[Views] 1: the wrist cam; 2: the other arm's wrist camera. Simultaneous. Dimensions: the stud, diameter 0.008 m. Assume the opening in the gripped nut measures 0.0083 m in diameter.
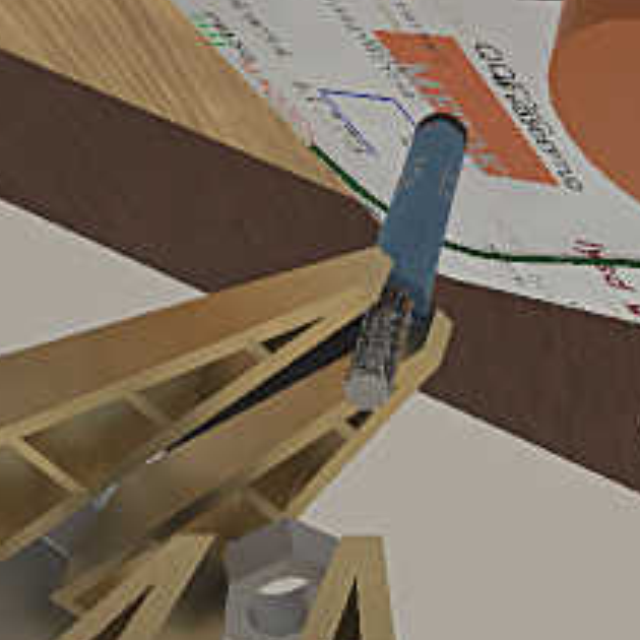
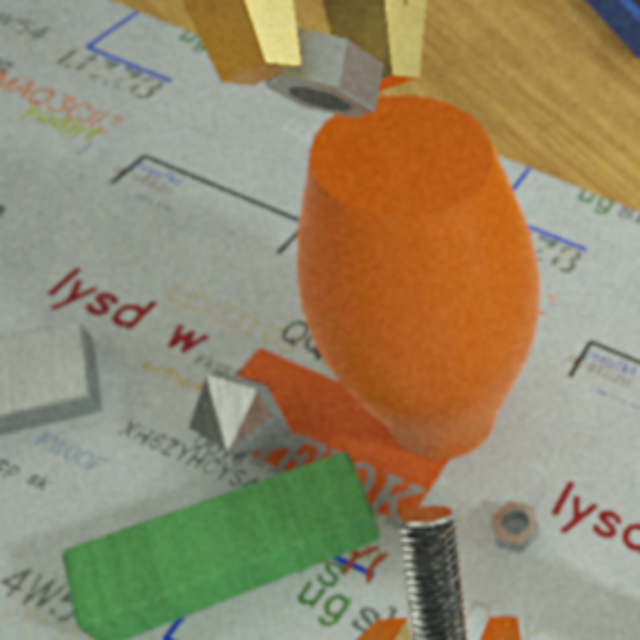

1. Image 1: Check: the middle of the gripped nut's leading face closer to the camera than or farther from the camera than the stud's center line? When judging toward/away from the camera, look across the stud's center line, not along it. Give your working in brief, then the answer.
Image 1: leading end at (280, 566), stud at (366, 392)
Image 2: leading end at (320, 99), stud at (426, 514)
Let g be the gap along the axis, d the offset away from image 1's camera, and s the offset to the right in image 1
s ≈ -4.0 mm
In image 1 it looks 21.6 mm out along the axis: 0.58 g + 0.81 d + 0.01 s = 21.6
In image 2 it looks 59.2 mm out along the axis: 0.95 g - 0.31 d + 0.09 s = 59.2
Solving: g = 57.9 mm, d = -14.7 mm
=> Closer
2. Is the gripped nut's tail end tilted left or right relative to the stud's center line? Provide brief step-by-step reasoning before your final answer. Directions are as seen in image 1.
Leading end at (280, 566)
10 mm back along its center line: (289, 628)
If it were straight, that would be at (258, 631)
The difference has a component of 28.5 px right
At about 9.43 px/mm, that's 28.5 / 9.43 = 3.0 mm
Its tail end leans asin(3.0 / 10) = 17° that way, so its leading end points left
=> Right
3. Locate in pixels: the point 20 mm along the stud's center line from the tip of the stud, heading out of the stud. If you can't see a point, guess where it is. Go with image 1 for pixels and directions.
(343, 467)
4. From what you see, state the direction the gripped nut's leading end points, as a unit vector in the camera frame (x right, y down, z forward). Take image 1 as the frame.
[-0.33, -0.44, 0.83]
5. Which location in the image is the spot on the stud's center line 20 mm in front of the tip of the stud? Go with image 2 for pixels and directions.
(410, 377)
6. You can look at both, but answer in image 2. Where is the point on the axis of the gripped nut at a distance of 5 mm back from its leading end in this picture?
(326, 64)
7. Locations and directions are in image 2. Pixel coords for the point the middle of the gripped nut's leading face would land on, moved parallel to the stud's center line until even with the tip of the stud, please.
(370, 493)
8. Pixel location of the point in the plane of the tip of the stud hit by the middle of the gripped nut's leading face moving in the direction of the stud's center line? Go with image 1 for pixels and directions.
(365, 311)
